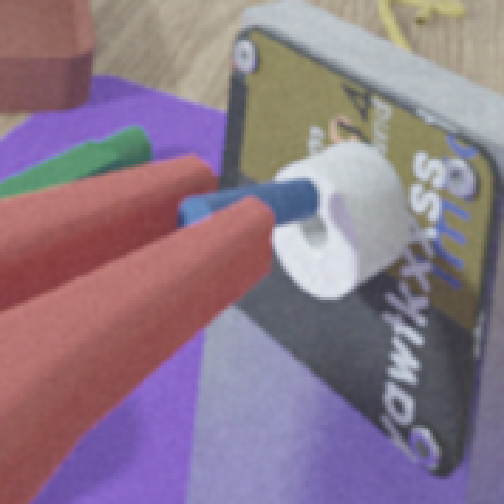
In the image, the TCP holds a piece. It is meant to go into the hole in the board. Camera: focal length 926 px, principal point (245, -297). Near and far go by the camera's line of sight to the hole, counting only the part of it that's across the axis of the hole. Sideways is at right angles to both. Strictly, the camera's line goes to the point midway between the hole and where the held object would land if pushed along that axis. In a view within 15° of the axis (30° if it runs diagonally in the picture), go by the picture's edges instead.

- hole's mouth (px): (311, 230)
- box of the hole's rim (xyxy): [297, 209, 327, 252]
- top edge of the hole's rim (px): (302, 209)
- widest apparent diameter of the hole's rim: 45 px
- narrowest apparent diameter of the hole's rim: 27 px
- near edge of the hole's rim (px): (324, 224)
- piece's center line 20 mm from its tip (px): (240, 212)
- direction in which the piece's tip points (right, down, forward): [0.55, 0.30, 0.78]
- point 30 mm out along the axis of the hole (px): (187, 298)
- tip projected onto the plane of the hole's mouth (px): (330, 184)

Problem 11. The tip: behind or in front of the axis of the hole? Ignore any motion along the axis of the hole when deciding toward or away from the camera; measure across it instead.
in front

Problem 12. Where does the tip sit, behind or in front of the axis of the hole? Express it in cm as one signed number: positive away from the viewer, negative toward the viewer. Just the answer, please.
-0.94

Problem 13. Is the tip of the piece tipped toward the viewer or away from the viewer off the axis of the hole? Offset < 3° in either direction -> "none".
away

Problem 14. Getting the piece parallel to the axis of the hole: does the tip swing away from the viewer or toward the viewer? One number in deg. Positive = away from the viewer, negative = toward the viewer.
-17

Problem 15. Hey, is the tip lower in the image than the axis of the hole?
no

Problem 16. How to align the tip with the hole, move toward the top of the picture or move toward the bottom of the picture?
down

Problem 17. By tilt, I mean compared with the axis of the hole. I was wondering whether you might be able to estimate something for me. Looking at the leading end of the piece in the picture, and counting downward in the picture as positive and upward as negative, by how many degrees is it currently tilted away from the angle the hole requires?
+6°

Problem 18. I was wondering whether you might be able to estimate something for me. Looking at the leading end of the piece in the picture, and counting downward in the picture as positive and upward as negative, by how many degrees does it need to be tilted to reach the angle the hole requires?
-6°
